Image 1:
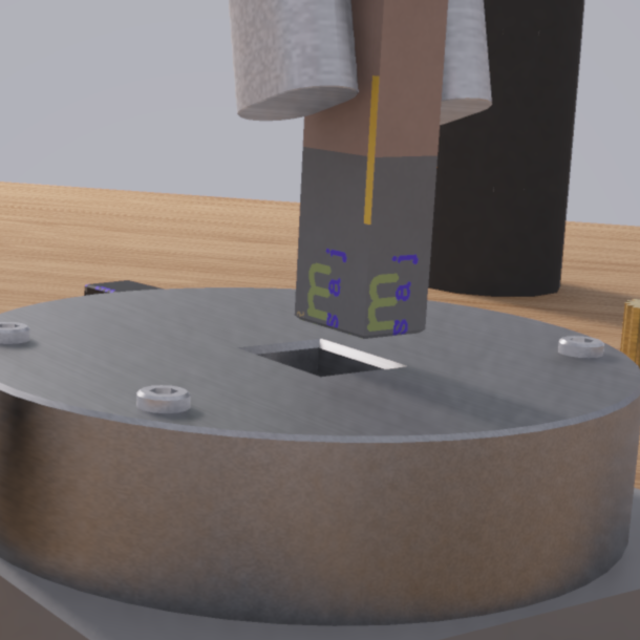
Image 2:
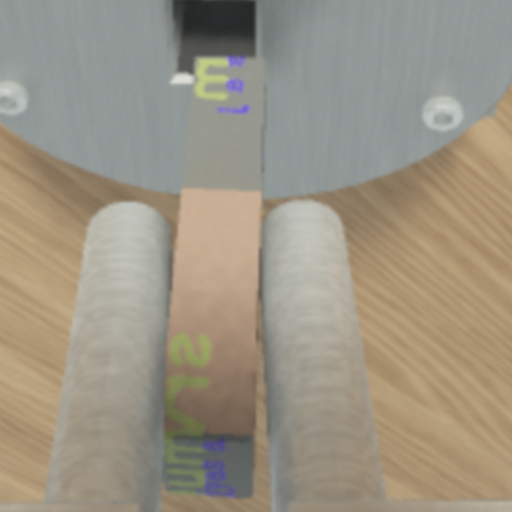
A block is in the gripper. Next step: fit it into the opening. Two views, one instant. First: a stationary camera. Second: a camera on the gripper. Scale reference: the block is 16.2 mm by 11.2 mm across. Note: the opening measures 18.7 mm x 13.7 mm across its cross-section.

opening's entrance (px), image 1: (320, 356)
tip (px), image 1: (358, 326)
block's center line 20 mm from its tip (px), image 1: (366, 187)
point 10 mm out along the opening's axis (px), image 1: (324, 289)
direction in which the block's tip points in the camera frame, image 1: [-0.03, 0.97, 0.25]
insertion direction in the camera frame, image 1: [-0.03, 0.97, 0.25]
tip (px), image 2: (231, 87)
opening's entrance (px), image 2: (214, 43)
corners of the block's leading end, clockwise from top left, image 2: (199, 55), (261, 58), (261, 118), (202, 116)
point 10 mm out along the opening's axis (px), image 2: (210, 90)
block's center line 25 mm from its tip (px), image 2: (222, 222)
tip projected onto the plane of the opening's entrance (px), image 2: (232, 63)
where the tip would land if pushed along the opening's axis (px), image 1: (356, 361)

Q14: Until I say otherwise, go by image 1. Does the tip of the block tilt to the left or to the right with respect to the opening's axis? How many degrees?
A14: 0 degrees

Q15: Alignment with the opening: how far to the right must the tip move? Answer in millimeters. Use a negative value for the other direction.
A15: -5.3

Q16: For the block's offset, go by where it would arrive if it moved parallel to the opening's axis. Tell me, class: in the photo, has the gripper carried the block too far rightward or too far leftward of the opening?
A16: It has carried it too far rightward.

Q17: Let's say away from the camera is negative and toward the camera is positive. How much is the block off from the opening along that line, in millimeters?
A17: +2.0 mm

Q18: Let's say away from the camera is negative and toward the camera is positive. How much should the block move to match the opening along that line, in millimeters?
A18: -2.0 mm

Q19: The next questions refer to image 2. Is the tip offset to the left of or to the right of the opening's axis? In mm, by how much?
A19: 3.2 mm right

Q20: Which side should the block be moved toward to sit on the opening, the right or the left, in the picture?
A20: left
